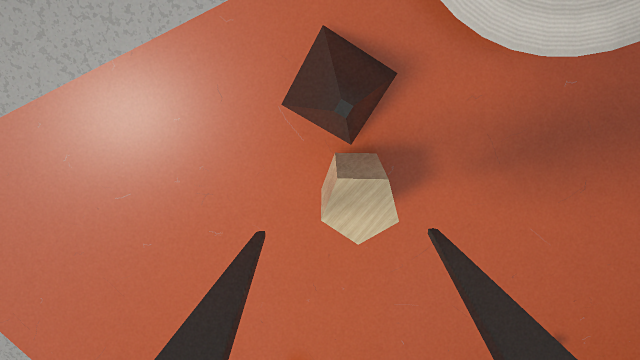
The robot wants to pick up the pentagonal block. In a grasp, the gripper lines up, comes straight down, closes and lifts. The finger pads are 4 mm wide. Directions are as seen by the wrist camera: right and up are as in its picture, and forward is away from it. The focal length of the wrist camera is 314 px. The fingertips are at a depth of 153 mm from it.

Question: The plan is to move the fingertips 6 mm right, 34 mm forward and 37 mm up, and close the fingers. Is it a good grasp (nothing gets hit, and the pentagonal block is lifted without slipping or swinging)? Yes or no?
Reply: Yes

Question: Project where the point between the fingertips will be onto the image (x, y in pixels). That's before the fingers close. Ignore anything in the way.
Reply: [350, 161]
